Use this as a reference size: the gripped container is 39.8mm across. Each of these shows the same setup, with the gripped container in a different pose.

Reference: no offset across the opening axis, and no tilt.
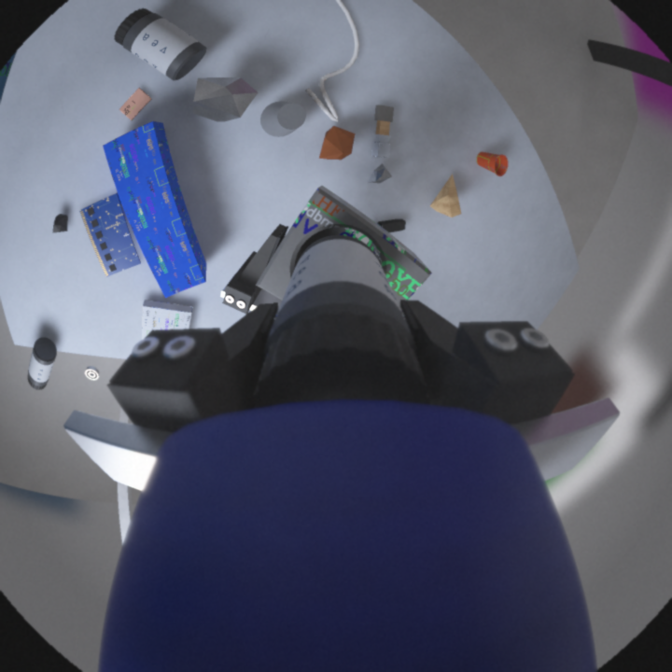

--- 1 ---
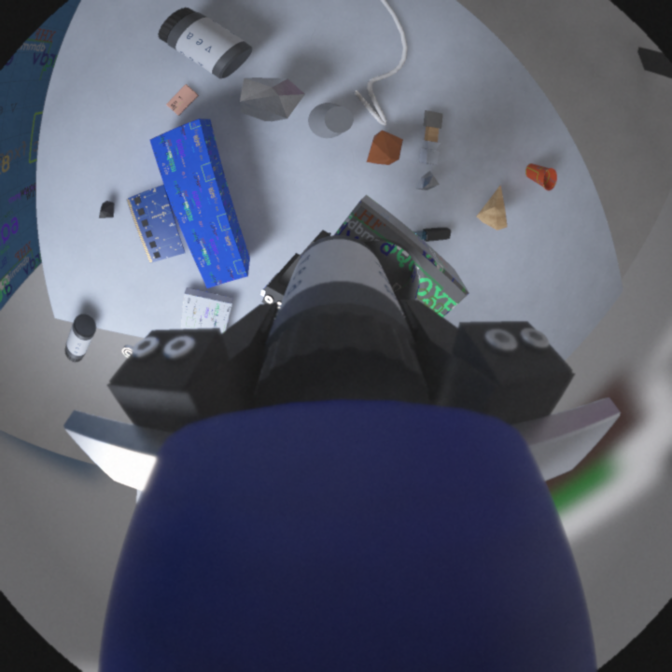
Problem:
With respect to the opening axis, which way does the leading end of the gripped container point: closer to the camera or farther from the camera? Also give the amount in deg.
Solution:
3 degrees farther
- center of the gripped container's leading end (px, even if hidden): (338, 275)
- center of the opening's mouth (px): (376, 284)
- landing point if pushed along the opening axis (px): (340, 271)

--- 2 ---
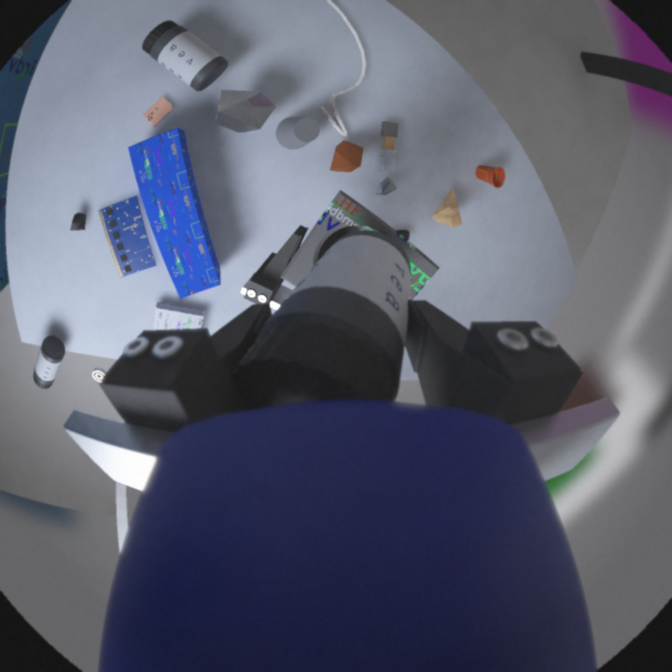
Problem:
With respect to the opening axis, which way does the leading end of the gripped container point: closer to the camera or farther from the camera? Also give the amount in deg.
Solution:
2 degrees closer
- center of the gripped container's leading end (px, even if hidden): (368, 270)
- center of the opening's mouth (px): (356, 265)
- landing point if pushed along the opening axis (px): (363, 259)

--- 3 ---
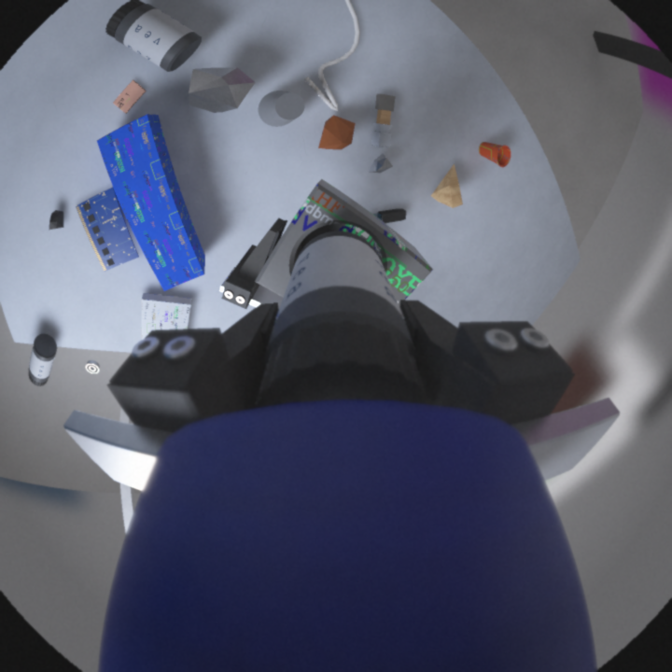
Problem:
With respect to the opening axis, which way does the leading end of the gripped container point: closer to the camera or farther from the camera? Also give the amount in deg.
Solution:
0 degrees
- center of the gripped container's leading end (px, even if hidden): (338, 271)
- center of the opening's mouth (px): (338, 268)
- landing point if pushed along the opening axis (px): (338, 267)
